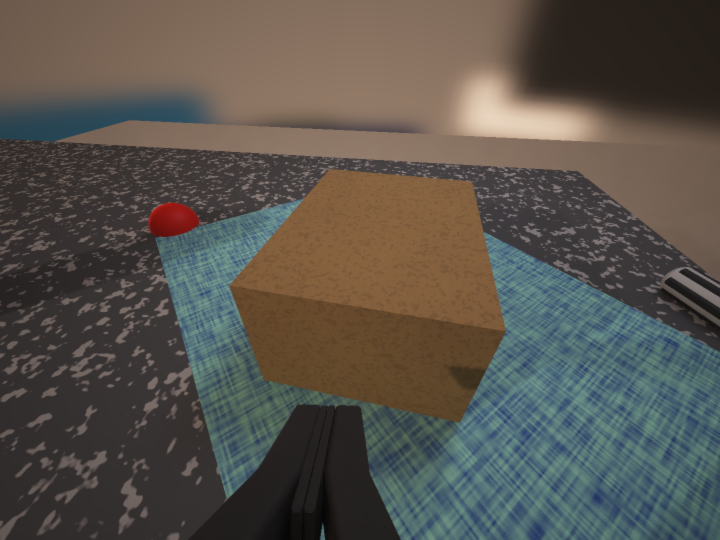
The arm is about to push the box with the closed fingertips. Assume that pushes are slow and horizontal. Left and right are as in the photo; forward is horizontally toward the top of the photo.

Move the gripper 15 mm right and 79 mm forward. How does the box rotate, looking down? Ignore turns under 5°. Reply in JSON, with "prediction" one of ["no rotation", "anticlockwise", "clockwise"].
{"prediction": "no rotation"}

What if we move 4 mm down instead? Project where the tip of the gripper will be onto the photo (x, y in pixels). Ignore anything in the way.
(328, 431)
